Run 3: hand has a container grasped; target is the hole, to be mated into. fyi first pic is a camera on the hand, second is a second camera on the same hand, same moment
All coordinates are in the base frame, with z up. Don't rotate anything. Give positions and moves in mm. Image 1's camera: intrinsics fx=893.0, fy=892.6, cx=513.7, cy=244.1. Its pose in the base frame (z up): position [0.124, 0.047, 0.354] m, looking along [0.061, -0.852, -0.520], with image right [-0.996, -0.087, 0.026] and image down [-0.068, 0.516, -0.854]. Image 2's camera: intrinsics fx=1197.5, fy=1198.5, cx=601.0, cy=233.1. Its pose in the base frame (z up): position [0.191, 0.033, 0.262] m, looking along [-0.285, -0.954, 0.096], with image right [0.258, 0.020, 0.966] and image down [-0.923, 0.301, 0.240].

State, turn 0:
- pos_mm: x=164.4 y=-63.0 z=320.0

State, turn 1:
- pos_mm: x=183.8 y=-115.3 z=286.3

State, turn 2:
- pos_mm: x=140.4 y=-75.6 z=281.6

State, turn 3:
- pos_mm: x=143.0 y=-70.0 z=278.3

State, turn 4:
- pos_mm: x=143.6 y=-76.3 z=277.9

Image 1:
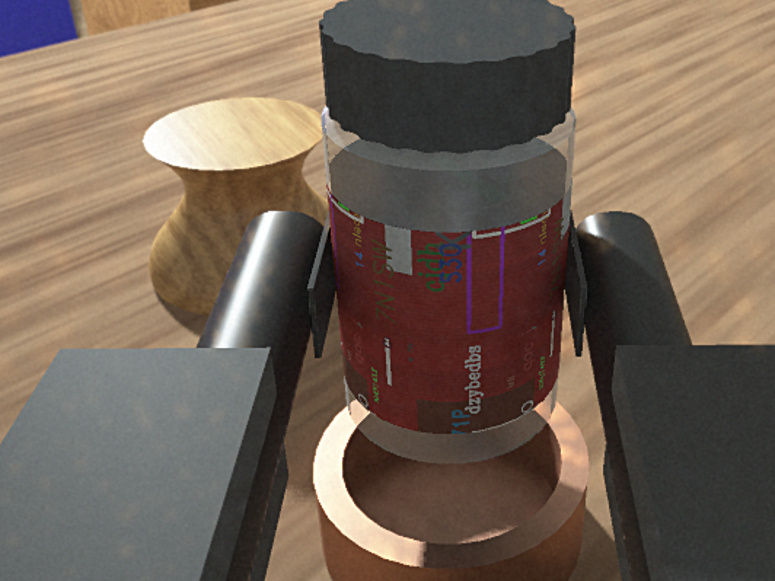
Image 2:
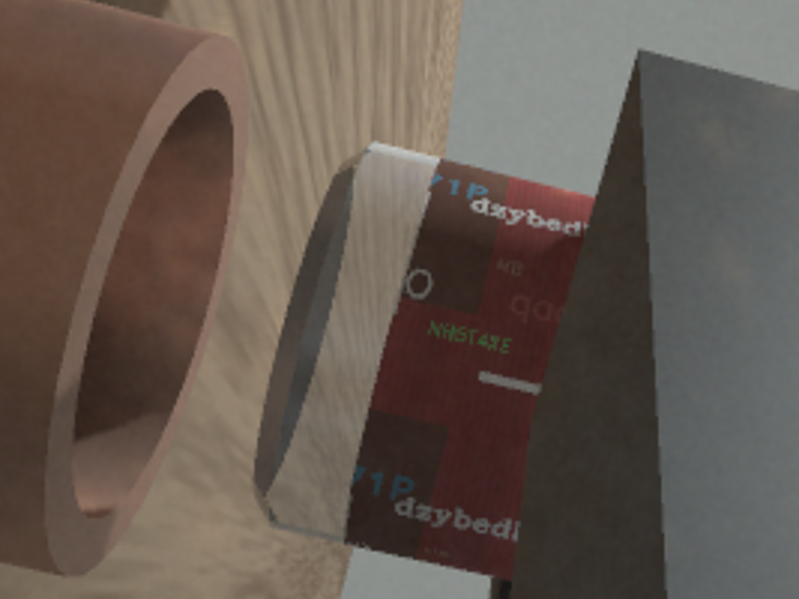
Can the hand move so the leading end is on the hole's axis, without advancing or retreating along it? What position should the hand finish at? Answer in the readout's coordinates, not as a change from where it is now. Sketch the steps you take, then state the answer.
Now at x=143.6 y=-76.3 z=277.9
Move by x=-0.1 y=1.4 z=0.0
x: 143.6 - 0.1 = 143.5
y: -76.3 + 1.4 = -74.9
z: 277.9 + 0.0 = 277.9
=> x=143.5 y=-74.9 z=277.9
